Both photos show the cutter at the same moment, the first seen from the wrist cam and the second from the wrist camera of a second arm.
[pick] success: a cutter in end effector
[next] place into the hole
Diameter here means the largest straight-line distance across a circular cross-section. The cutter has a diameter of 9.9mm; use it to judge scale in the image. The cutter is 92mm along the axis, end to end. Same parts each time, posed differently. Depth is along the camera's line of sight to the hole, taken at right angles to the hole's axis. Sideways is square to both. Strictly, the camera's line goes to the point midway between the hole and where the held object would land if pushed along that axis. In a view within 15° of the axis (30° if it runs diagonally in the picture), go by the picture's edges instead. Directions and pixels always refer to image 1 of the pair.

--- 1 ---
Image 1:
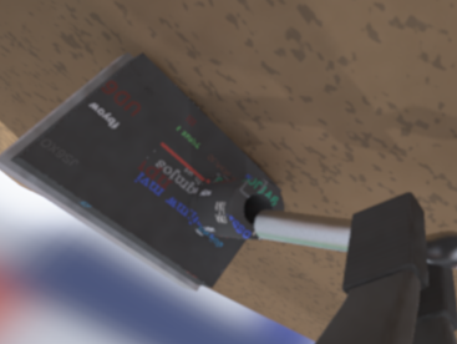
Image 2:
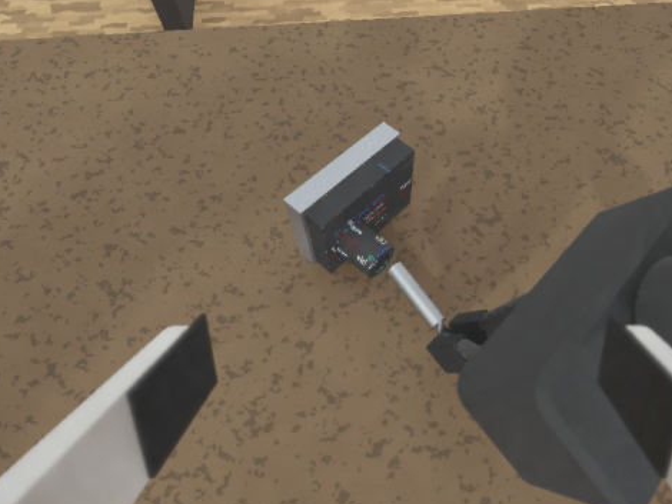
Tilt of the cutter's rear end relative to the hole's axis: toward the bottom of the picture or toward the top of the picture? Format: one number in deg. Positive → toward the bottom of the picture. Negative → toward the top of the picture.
4
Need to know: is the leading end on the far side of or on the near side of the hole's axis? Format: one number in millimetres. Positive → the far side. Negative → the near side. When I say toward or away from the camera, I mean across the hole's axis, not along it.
-3.3
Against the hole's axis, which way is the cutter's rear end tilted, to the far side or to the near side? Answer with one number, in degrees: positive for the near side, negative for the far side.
-12
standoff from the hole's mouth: 8.8 mm

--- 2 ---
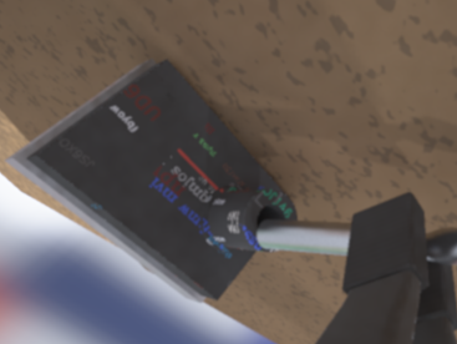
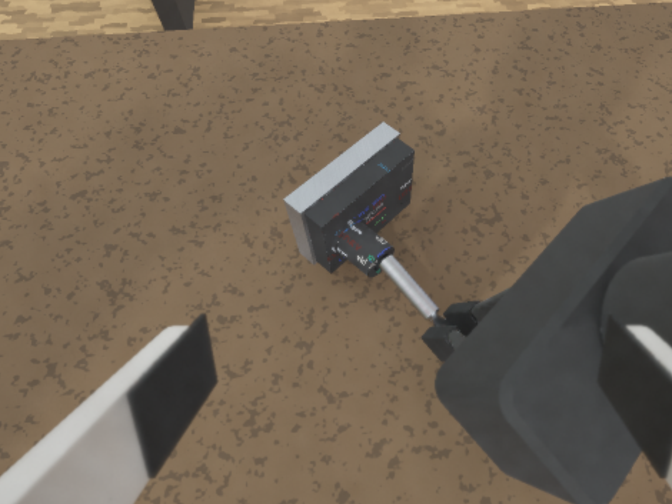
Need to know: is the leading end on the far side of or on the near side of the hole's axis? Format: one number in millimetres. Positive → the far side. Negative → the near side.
-3.5
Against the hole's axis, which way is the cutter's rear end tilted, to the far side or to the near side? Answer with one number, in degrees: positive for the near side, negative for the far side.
-10
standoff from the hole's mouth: 2.4 mm

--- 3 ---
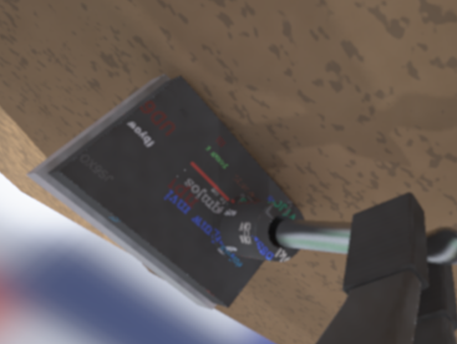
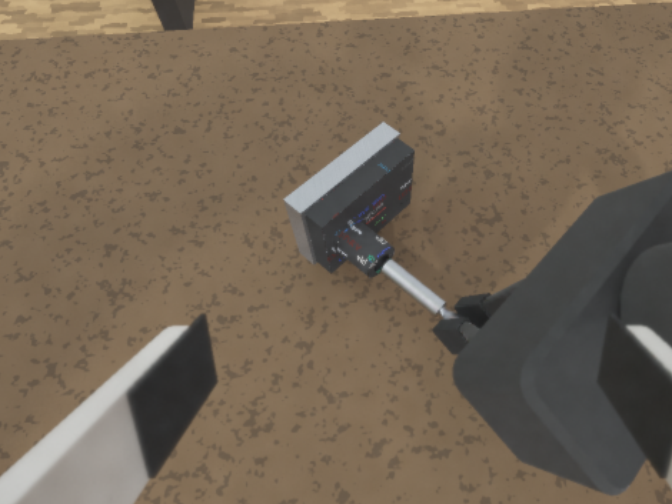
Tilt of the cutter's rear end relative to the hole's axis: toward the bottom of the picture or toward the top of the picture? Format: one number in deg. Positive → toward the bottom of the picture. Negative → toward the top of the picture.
0
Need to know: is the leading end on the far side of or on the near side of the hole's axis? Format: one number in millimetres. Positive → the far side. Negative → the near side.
-0.3
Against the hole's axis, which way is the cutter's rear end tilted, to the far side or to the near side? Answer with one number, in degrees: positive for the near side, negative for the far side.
0
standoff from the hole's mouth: 3.1 mm

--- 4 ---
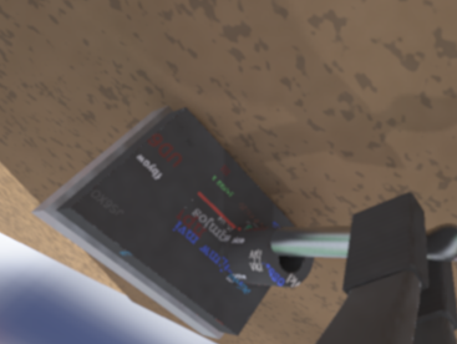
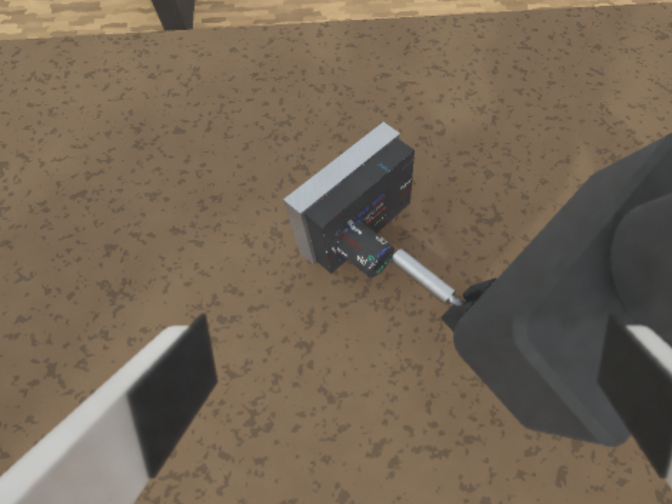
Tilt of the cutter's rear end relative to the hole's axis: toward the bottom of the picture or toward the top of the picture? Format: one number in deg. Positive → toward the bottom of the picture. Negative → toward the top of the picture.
0
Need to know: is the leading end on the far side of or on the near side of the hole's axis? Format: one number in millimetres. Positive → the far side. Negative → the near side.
-7.2
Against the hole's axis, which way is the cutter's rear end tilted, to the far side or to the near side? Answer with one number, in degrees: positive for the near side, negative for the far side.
0
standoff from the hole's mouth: 2.3 mm

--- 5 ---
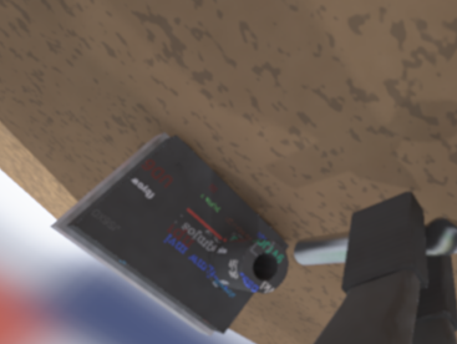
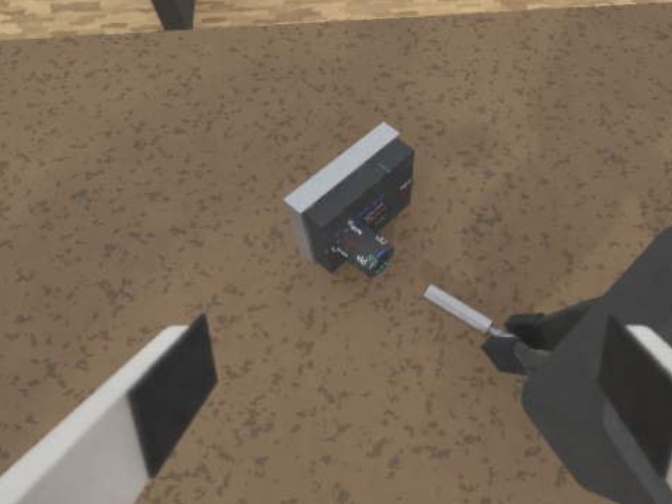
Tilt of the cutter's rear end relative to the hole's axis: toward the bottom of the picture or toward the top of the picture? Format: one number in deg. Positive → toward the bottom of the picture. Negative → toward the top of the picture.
-5
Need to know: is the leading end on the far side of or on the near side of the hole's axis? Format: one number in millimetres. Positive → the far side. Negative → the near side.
-2.0
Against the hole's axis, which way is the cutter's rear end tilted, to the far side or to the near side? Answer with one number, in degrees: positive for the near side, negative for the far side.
6
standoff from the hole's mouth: 28.6 mm

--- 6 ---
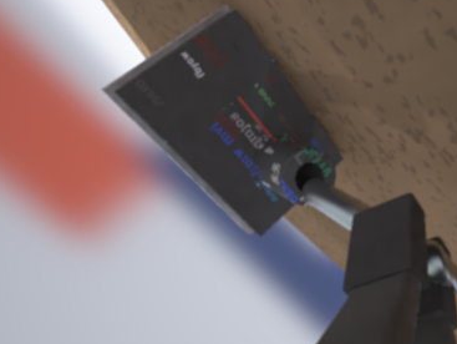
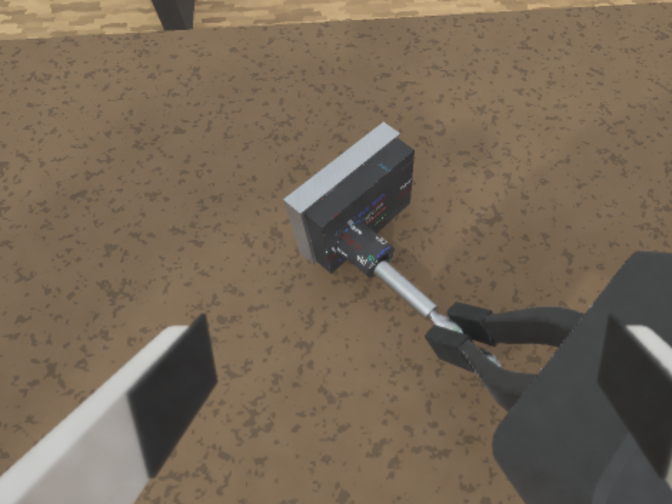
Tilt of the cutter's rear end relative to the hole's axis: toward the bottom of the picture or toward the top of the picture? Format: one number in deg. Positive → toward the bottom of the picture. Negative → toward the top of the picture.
3
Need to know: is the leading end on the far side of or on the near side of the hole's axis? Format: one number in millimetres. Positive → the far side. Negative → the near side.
2.7
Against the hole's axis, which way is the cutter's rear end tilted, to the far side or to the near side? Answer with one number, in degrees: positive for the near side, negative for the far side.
-2
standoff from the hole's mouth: 1.6 mm
